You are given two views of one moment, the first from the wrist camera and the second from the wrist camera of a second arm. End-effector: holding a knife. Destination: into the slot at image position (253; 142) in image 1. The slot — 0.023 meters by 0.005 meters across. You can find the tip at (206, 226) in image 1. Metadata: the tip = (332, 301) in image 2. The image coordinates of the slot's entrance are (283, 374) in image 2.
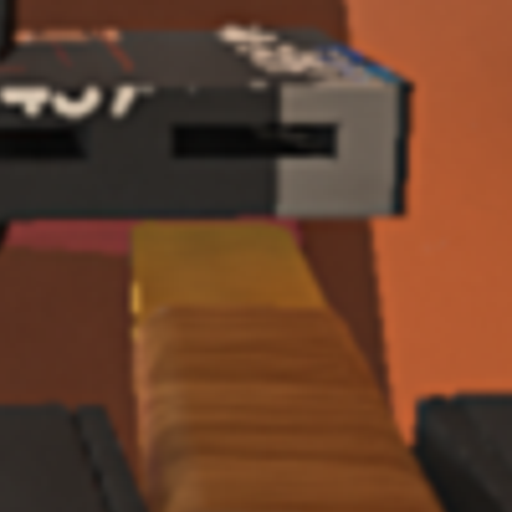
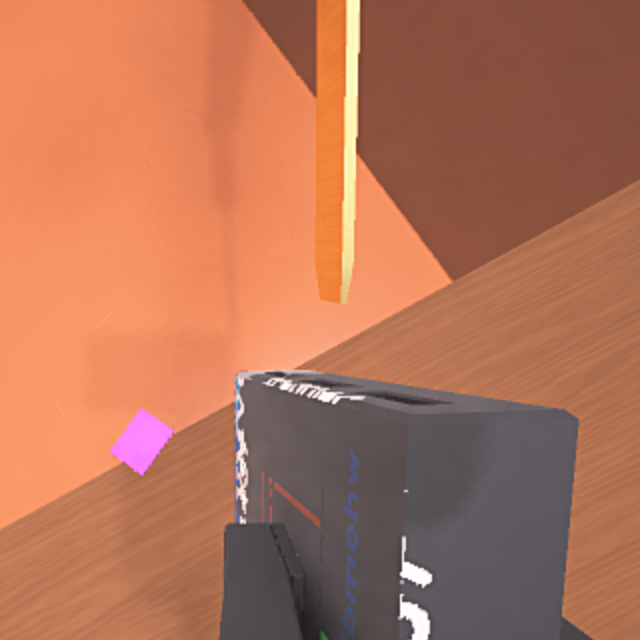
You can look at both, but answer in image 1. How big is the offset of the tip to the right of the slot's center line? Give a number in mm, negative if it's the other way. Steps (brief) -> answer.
Tip at (206, 226), slot at (253, 142)
Gap along the axis ≈ 16.2 mm
Pushed straight in, it lands at (187, 201)
Its miss has a component of 61.7 px left
Scale that way ≈ 7.03 px/mm
Offset = 61.7 / 7.03 = 8.8 mm
Final answer: -8.8
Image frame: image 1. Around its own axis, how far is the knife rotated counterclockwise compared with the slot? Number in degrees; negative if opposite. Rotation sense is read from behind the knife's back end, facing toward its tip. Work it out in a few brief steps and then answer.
Across its tip, its midline runs from (147, 225) to (265, 227)
Matched to the slot, that would run from (147, 225) to (265, 226)
So it's rolled about 0°
Final answer: 0
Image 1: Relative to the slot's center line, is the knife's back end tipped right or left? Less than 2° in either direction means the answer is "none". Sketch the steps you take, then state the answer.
Tip at (206, 226)
50 mm back along its center line: (228, 309)
If it were straight, that would be at (280, 328)
The difference has a component of 52.4 px left
At about 9.19 px/mm, that's 52.4 / 9.19 = 5.7 mm
Its back end leans asin(5.7 / 50) = 7° that way, so its tip points right
Final answer: left
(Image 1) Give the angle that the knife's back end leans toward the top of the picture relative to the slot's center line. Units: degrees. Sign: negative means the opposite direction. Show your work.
Tip at (206, 226)
50 mm back along its center line: (228, 309)
If it were straight, that would be at (280, 328)
The difference has a component of 16.9 px toward the top of the picture
At about 8.7 px/mm, that's 16.9 / 8.7 = 1.9 mm
Its back end leans asin(1.9 / 50) = 2° that way, so its tip points toward the bottom of the picture
Final answer: 2
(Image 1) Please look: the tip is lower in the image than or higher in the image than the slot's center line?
lower
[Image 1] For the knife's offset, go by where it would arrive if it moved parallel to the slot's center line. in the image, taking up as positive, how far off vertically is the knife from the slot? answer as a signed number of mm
-8.8 mm
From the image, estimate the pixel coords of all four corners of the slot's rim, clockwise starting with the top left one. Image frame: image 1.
(172, 126), (336, 123), (334, 158), (171, 160)
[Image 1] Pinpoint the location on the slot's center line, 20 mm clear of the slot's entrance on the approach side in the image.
(281, 169)
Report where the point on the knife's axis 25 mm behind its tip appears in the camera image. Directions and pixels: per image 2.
(334, 180)
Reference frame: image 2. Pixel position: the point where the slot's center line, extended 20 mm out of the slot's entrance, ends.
(284, 287)
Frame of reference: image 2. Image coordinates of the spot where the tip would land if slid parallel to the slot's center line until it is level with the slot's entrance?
(330, 375)
